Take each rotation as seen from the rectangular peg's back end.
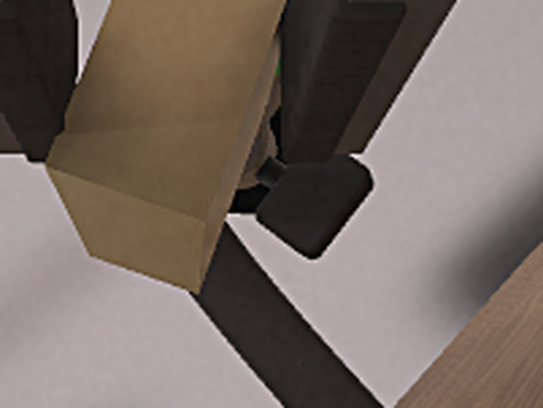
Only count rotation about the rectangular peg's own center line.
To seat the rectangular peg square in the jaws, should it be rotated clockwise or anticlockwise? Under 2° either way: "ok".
anticlockwise
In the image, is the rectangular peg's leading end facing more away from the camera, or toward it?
away
